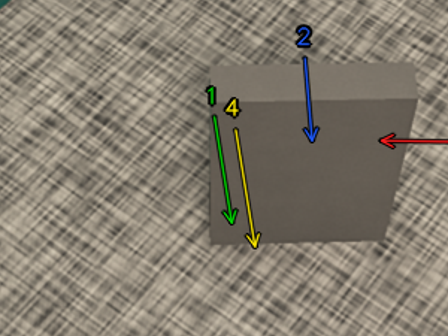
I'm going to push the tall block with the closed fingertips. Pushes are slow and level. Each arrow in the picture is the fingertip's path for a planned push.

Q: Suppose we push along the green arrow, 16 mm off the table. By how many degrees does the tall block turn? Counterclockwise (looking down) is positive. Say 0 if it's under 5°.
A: 32
